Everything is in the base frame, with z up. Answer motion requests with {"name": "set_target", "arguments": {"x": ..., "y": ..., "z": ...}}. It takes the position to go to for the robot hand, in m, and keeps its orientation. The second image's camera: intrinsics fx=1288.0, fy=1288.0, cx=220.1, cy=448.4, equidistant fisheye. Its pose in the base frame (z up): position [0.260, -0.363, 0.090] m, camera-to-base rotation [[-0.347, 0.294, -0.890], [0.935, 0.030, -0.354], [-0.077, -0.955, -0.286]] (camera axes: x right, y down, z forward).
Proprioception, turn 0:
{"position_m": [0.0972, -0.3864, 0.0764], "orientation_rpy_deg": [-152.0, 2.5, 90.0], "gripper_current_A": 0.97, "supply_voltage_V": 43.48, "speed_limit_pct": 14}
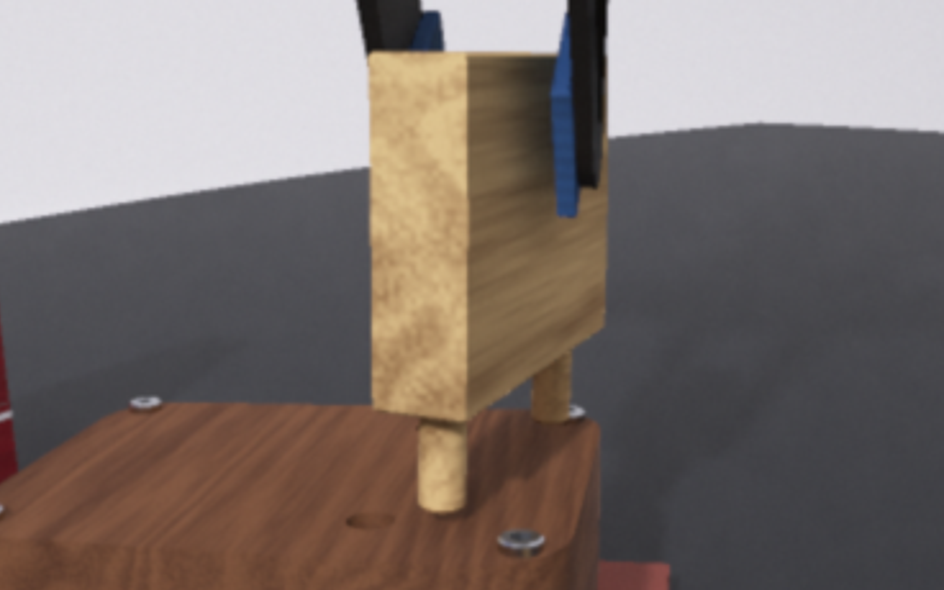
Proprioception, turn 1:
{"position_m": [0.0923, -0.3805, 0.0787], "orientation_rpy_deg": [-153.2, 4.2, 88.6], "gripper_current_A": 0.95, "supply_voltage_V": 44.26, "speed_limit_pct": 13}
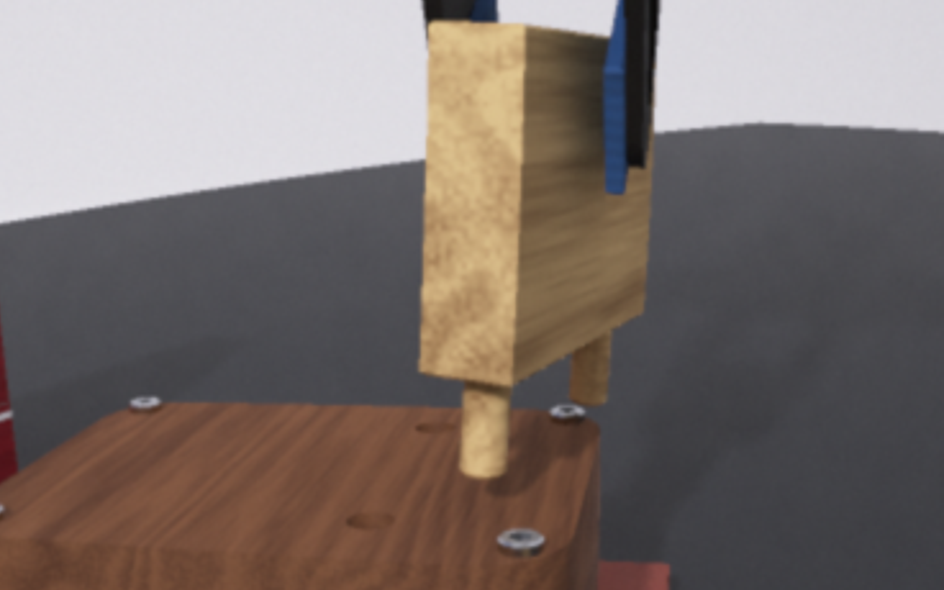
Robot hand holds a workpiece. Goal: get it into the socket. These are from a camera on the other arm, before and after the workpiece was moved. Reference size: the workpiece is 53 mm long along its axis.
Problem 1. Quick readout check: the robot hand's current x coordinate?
0.0923 m
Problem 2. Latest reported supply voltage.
44.26 V
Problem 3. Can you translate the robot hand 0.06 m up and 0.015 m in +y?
{"name": "set_target", "arguments": {"x": 0.0923, "y": -0.3655, "z": 0.1387}}
